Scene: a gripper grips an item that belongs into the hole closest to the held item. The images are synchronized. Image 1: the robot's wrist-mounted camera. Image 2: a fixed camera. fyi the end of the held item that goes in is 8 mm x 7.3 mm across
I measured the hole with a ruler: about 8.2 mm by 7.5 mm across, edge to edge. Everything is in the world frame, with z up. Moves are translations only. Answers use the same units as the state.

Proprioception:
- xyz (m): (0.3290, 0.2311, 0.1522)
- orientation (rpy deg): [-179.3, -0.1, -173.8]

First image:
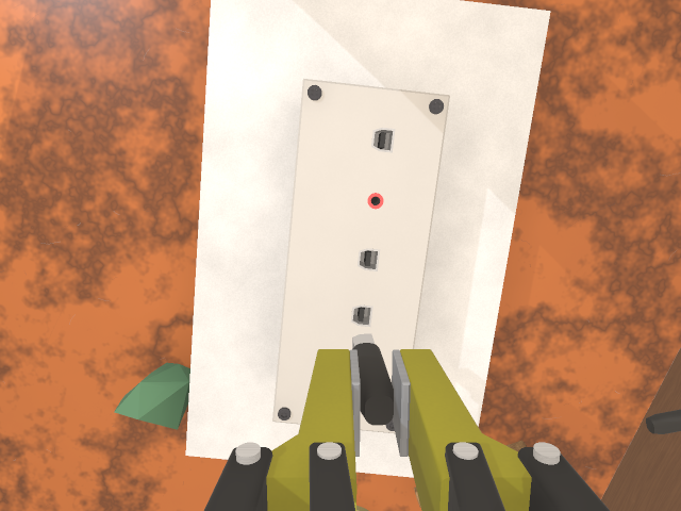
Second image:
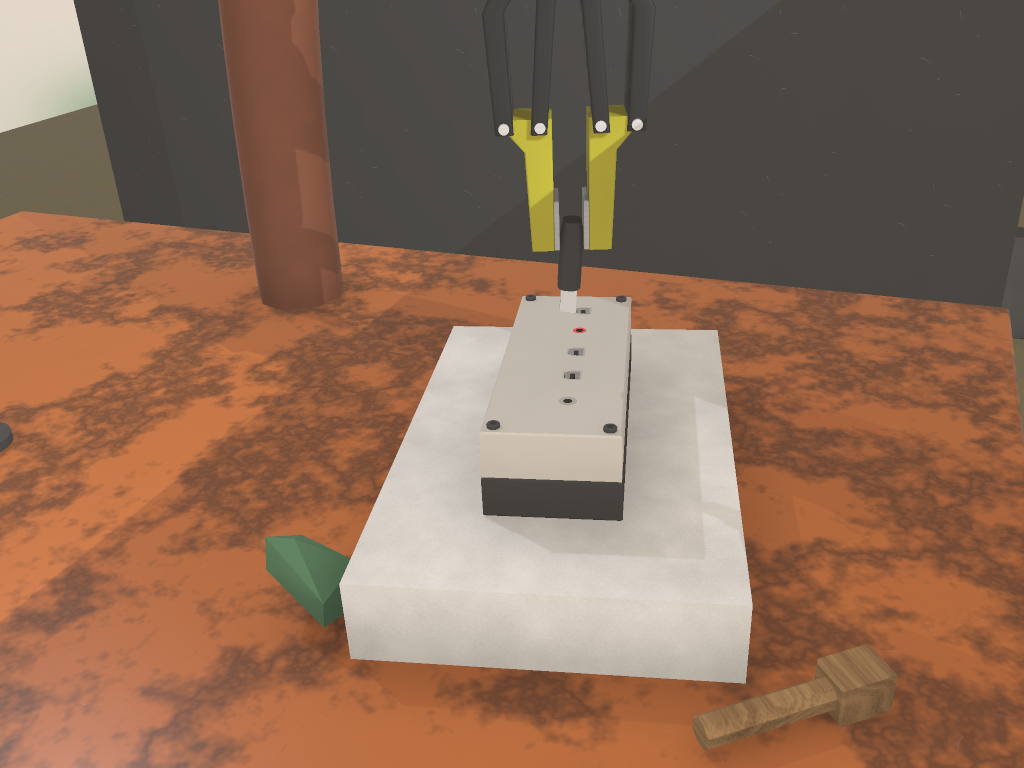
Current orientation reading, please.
[-179.3, -0.1, -173.8]
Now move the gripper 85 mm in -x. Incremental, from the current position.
(-0.0850, 0.0000, 0.0000)
